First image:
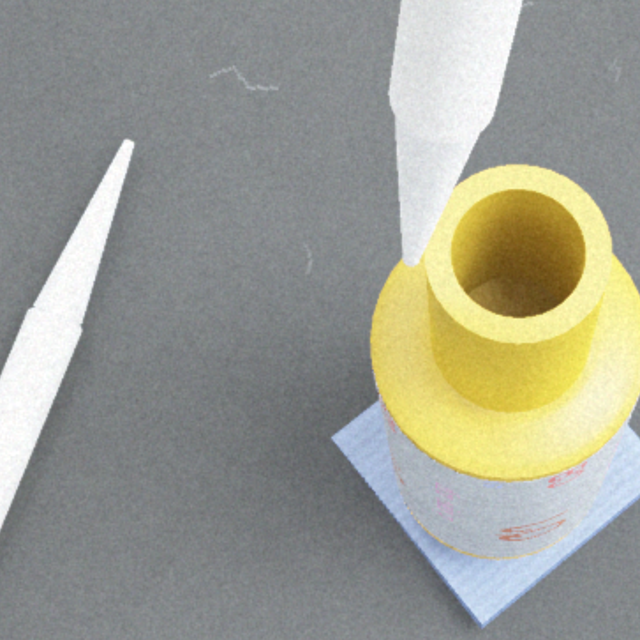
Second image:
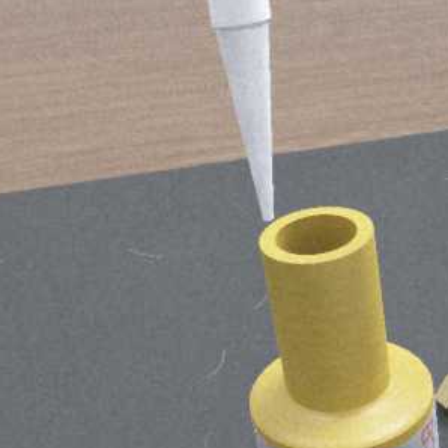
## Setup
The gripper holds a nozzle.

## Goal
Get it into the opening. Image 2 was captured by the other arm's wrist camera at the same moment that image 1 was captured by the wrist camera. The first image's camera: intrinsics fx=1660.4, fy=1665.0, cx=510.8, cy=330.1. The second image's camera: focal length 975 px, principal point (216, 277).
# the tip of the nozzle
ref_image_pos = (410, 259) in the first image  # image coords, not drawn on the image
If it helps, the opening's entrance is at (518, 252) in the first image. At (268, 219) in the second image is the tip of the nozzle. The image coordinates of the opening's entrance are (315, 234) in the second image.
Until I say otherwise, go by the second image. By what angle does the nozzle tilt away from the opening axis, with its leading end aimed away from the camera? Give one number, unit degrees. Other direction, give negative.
-9
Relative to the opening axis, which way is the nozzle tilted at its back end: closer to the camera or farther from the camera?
farther
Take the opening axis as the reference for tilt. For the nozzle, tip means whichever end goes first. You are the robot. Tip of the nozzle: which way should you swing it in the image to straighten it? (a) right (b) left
a
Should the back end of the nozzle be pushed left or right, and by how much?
Left, 2°
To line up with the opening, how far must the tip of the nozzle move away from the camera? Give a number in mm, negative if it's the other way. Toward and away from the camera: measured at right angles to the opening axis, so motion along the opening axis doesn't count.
10.8
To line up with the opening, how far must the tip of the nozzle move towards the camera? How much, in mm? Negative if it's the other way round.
-10.8
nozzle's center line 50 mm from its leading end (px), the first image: (456, 26)
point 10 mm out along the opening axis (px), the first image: (521, 226)
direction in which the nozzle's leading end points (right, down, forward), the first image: [-0.14, 0.39, 0.91]
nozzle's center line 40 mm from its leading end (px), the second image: (239, 7)
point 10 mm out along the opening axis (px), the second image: (309, 190)
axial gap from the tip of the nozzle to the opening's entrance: 10.7 mm
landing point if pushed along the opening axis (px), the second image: (276, 266)
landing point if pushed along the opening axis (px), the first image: (413, 286)
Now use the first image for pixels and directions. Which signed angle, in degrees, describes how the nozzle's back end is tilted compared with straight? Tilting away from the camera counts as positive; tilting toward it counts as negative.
+7°
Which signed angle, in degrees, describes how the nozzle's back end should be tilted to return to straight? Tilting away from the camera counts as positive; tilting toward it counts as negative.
-7°
